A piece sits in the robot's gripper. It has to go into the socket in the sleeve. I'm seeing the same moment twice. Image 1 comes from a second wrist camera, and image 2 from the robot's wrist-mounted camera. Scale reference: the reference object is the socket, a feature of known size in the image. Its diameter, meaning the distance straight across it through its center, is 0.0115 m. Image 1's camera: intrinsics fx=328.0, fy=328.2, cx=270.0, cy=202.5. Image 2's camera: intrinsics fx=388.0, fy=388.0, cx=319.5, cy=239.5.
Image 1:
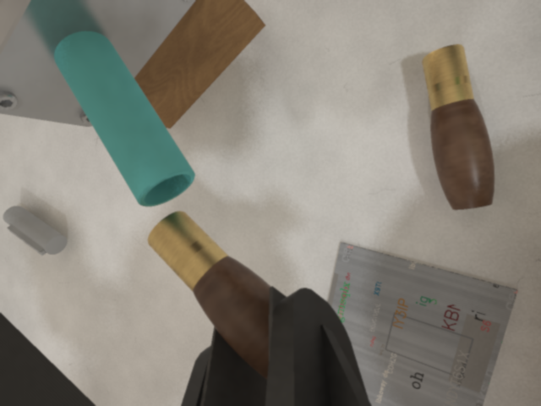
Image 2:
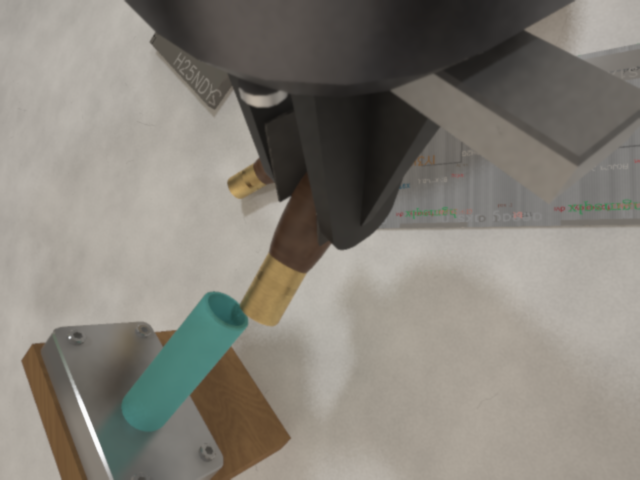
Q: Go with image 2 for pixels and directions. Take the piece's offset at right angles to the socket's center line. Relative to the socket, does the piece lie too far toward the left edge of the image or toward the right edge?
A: It lies too far toward the right edge.

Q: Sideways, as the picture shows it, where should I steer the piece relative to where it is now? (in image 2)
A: Further left

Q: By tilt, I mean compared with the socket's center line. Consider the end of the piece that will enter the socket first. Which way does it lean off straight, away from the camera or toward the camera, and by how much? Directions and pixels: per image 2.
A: Toward the camera, 9°

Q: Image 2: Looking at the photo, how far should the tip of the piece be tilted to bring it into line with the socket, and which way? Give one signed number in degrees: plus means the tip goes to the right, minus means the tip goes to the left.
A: -10°

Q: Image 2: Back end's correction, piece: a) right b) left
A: a

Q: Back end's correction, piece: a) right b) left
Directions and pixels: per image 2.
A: a

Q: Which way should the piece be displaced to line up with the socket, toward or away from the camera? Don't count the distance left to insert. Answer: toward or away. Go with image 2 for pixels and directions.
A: away

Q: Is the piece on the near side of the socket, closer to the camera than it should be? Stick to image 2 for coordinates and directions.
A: Yes
